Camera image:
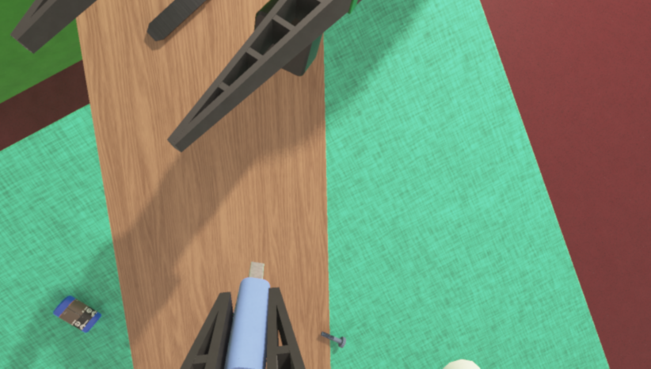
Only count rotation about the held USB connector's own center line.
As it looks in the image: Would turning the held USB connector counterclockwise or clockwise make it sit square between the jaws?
counterclockwise
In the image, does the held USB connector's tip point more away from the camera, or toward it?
away
